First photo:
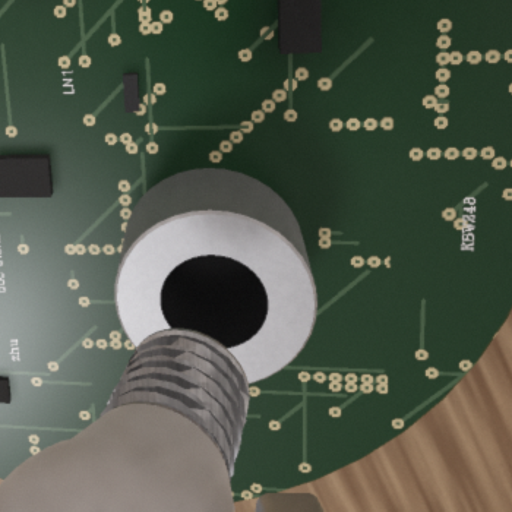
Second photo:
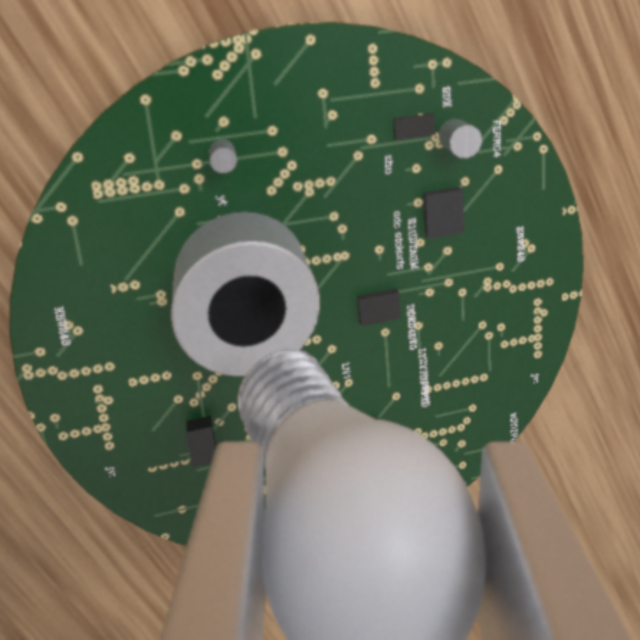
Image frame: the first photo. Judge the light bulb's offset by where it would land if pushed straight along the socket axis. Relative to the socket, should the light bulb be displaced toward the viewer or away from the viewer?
Away from the viewer
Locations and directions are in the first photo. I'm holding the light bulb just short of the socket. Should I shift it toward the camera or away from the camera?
I should shift it away from the camera.
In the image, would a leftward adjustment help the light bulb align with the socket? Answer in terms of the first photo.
No
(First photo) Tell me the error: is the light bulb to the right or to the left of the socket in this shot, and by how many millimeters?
To the left, 3 millimeters
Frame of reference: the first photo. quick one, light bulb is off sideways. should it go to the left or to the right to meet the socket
to the right
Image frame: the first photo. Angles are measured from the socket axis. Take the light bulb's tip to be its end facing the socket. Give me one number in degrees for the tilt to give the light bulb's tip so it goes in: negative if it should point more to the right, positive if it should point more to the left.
+12°
